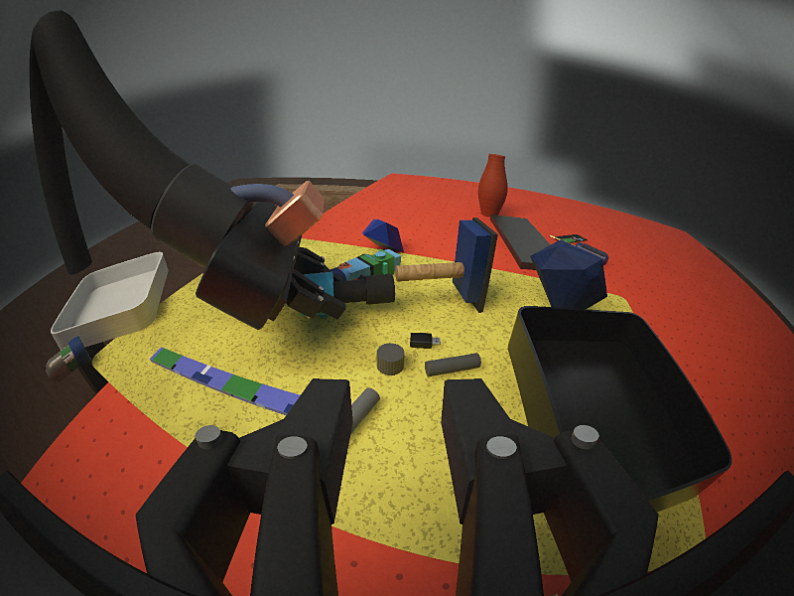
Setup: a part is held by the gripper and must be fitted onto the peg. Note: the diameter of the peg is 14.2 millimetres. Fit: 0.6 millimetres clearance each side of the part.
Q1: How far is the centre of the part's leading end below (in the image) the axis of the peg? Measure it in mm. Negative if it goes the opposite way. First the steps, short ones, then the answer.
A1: Leading end at (392, 288), peg at (396, 273)
Gap along the axis ≈ 4.3 mm
Pushed straight on, it lands at (397, 287)
Its miss has a component of 14.1 px toward the bottom of the picture
Scale that way ≈ 1.11 px/mm
Offset = 14.1 / 1.11 = 12.7 mm
Answer: 12.7
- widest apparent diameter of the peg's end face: 16 px
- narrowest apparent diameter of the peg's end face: 3 px
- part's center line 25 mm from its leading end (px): (365, 290)
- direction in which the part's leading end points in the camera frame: [0.98, -0.08, 0.17]
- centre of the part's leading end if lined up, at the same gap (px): (392, 274)
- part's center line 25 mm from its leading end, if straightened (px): (365, 290)
